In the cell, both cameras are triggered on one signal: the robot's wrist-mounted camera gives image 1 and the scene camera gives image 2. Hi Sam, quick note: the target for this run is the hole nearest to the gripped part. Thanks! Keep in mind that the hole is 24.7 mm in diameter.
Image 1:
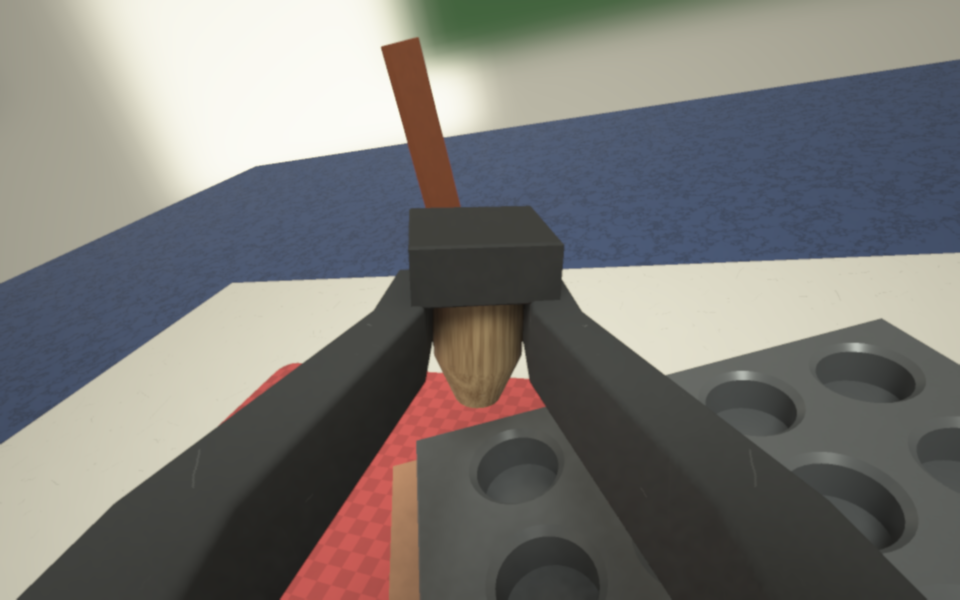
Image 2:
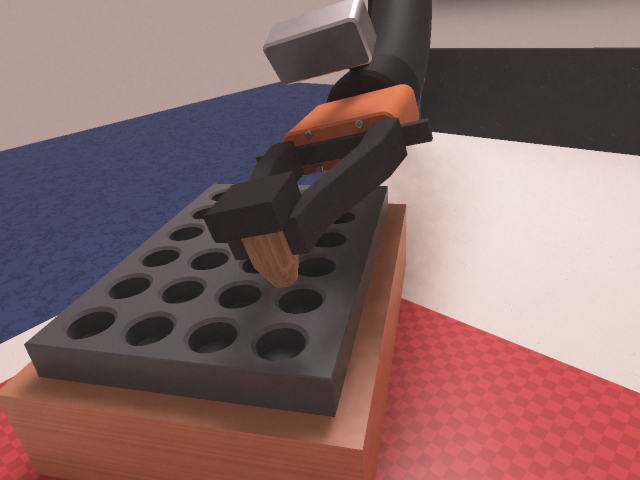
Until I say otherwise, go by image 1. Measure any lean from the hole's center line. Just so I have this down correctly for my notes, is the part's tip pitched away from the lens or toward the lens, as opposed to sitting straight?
Toward
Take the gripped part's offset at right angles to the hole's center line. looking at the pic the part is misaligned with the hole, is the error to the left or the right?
to the left
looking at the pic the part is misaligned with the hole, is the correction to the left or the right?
to the right
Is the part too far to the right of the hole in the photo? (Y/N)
N
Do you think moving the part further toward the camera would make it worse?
Yes
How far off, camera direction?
4.8 mm too close to the camera.
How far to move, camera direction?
4.8 mm away from the camera.
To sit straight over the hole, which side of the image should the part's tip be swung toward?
Right
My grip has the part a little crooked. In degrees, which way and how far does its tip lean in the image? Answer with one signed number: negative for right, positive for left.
13.2°
